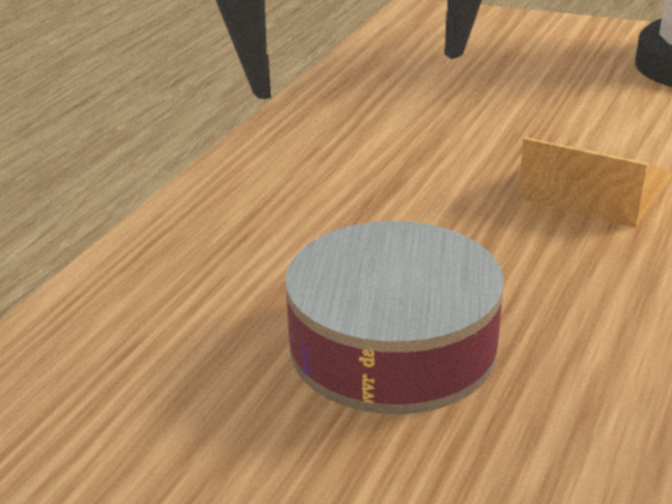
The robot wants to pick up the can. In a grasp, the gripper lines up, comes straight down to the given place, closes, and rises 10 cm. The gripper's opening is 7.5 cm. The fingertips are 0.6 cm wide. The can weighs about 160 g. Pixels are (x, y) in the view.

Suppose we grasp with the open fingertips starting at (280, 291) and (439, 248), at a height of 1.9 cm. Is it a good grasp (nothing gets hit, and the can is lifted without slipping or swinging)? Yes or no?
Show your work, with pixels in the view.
Way in: clear.
The fingers overlap it by 1.6 cm from their tips.
They meet a corner or a slope.
That's too steep for friction to hold.
Answer: No
